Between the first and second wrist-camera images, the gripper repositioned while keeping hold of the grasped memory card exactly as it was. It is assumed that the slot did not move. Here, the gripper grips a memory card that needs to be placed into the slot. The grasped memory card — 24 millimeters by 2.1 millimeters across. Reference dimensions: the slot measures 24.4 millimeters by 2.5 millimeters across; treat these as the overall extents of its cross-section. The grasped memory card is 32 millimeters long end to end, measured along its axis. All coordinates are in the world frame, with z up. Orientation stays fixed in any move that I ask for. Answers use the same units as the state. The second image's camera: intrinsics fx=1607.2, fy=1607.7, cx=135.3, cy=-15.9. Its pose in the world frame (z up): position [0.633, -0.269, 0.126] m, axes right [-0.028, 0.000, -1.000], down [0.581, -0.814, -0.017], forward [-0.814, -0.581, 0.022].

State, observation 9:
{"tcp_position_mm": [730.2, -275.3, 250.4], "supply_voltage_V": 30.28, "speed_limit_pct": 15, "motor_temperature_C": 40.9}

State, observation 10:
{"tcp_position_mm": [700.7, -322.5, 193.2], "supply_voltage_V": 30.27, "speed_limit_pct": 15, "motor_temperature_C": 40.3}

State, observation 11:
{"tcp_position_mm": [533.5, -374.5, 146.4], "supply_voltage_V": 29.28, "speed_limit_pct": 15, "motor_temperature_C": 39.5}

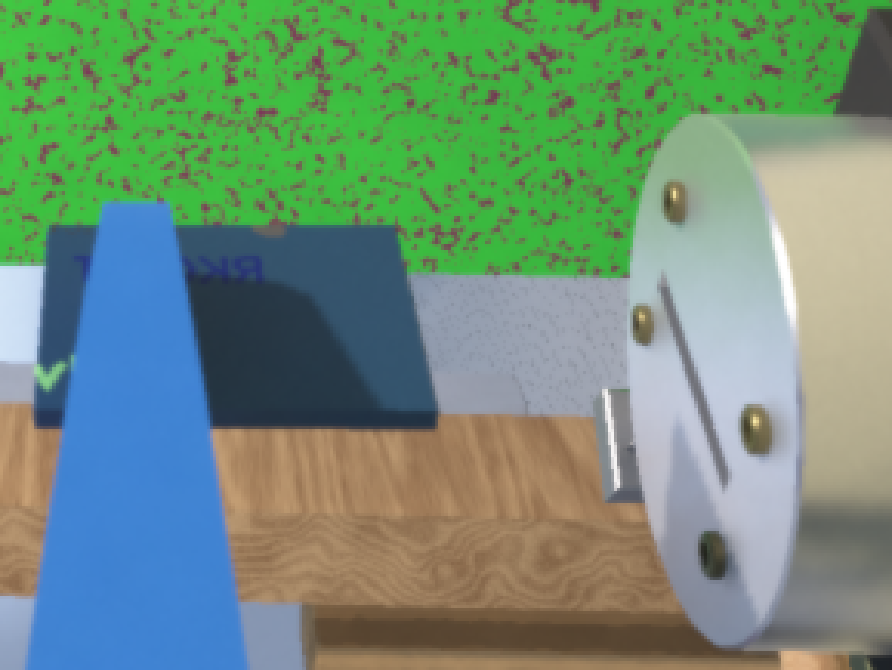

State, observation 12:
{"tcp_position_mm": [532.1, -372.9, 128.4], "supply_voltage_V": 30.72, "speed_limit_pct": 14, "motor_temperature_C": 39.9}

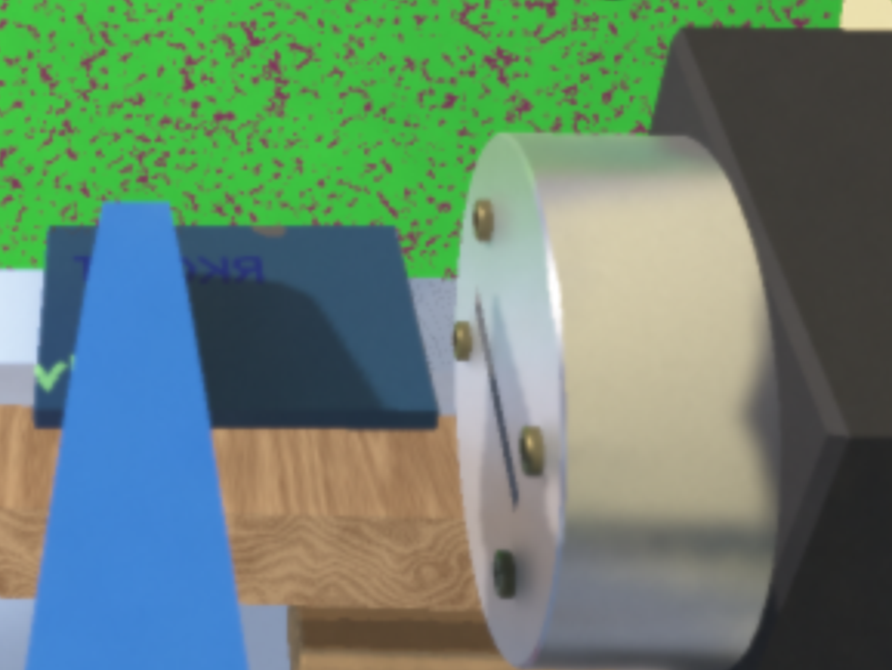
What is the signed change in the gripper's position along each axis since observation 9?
[-198.1, -97.6, -122.0]

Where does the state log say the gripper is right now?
[532.1, -372.9, 128.4]
